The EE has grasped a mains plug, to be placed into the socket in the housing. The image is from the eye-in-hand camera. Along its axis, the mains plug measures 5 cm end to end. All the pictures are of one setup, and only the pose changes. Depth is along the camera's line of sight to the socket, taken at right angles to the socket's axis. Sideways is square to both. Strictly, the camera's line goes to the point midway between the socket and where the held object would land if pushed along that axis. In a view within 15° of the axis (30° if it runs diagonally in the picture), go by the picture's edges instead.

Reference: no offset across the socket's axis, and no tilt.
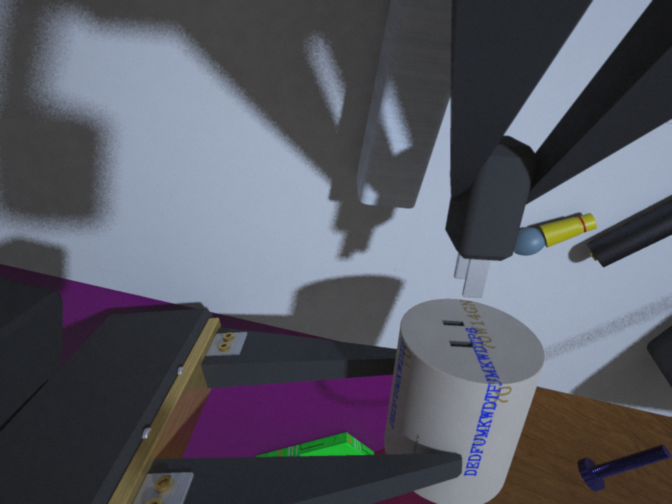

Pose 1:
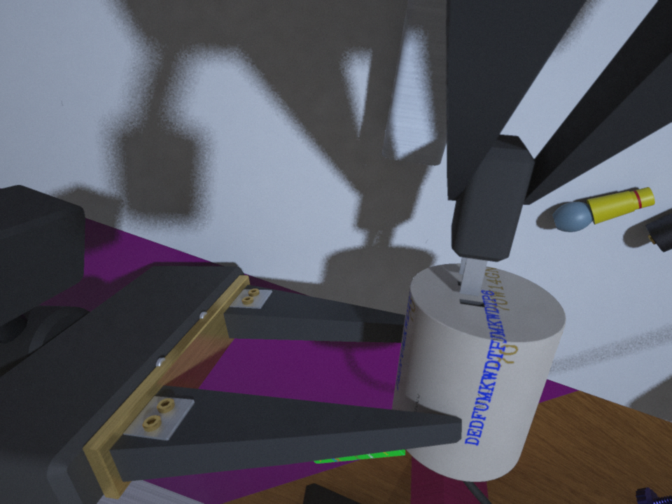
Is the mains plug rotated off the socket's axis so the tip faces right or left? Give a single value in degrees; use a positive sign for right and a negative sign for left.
-1

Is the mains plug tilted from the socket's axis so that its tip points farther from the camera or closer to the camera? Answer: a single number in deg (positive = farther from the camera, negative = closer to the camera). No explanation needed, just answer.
4

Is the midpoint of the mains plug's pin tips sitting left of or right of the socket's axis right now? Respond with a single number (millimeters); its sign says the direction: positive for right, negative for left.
-1.4

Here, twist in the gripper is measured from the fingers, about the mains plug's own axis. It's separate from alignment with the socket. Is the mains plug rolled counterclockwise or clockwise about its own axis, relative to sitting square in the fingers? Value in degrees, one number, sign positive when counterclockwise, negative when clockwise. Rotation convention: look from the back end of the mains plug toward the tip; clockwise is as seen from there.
-11
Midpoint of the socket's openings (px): (470, 293)
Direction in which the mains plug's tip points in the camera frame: [-0.03, 0.87, 0.49]
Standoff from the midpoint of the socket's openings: 1.6 mm

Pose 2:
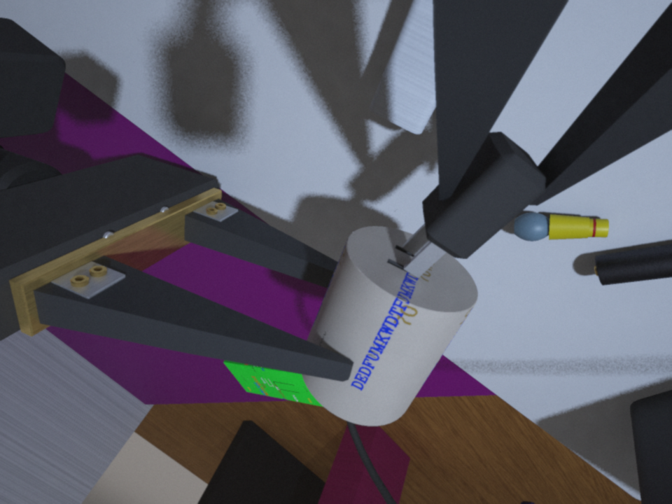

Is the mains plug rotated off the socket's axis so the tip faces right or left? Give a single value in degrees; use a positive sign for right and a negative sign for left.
-17

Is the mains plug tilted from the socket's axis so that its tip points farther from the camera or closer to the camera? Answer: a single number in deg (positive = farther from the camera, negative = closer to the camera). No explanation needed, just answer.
0

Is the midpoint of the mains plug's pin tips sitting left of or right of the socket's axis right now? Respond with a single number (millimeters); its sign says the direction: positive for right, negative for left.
3.0

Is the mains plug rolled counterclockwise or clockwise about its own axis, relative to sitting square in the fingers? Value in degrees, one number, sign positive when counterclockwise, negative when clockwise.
-4
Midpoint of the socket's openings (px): (401, 257)
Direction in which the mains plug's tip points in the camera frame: [-0.56, 0.64, 0.53]
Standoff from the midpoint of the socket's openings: 1.6 mm

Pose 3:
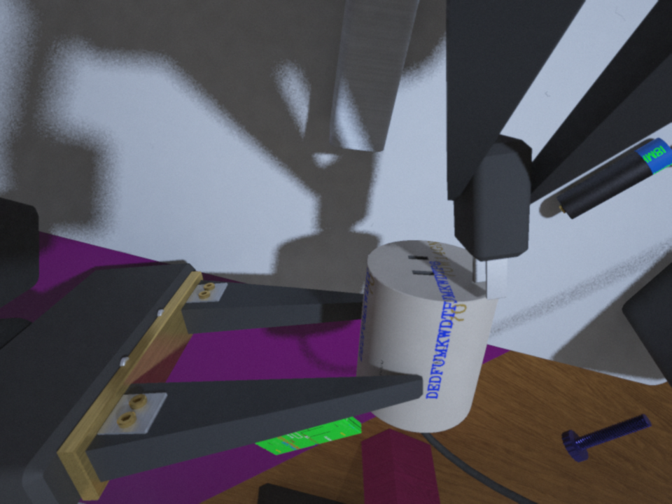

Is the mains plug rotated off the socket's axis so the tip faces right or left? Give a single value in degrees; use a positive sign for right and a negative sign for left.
11

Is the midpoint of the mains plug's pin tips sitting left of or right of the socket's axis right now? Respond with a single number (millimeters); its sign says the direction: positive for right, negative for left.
24.9

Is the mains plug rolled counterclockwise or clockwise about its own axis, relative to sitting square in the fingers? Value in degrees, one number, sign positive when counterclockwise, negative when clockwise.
4
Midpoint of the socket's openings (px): (420, 265)
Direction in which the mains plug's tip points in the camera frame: [0.13, 0.92, 0.37]
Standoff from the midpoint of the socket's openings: 1.4 mm

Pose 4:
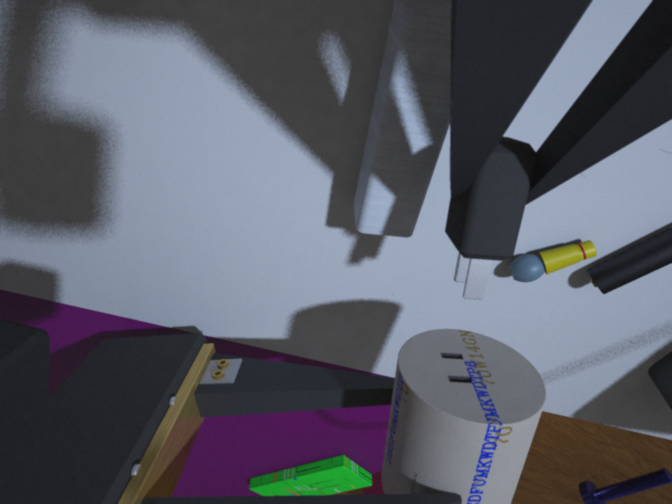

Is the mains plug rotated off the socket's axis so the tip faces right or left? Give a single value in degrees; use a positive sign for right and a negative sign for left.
0

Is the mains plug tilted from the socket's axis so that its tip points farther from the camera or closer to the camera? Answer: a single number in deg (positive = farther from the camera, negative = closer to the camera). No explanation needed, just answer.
-2

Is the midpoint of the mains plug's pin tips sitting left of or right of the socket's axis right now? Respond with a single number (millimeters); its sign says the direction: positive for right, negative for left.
-1.6

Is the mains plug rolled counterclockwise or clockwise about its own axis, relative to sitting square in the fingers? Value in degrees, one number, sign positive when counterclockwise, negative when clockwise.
0
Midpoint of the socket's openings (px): (455, 367)
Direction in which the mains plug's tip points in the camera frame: [-0.06, 0.93, 0.37]
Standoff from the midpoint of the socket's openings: 28.7 mm

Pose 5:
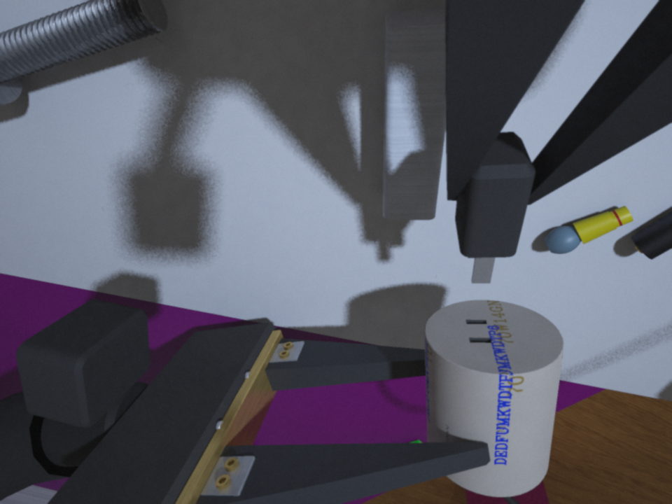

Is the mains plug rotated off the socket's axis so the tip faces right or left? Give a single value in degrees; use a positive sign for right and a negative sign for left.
-5

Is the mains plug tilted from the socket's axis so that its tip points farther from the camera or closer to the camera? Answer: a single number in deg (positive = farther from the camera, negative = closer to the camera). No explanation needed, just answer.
20

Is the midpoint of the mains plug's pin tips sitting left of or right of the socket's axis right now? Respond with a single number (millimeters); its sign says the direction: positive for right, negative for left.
-0.7

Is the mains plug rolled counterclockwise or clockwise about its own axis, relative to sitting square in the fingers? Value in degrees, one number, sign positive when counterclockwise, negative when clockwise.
-3
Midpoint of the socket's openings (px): (478, 330)
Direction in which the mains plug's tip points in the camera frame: [0.12, 0.72, 0.68]
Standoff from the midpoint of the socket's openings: 27.6 mm

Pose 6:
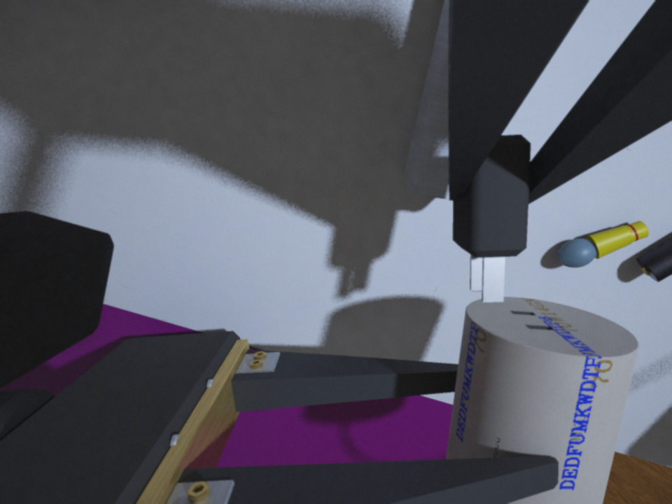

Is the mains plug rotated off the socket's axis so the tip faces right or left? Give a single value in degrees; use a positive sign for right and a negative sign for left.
6

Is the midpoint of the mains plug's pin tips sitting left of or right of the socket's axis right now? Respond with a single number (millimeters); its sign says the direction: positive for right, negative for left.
-14.6

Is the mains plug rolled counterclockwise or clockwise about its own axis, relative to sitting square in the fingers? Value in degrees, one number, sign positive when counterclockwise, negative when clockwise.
0
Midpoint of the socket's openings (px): (530, 319)
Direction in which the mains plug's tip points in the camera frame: [0.05, 0.98, 0.19]
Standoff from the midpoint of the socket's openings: 7.3 mm

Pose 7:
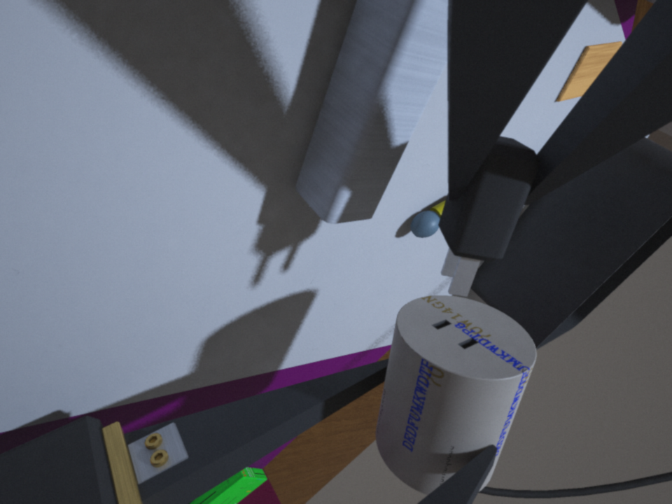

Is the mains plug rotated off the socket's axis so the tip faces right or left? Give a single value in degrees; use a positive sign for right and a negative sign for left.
-5

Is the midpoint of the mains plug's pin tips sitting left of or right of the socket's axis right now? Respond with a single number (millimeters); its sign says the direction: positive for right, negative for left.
-4.6

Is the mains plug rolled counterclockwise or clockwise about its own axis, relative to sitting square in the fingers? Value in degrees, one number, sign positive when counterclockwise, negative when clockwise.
0
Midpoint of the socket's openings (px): (454, 333)
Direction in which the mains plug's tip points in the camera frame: [-0.17, 0.88, 0.44]
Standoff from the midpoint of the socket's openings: 20.0 mm
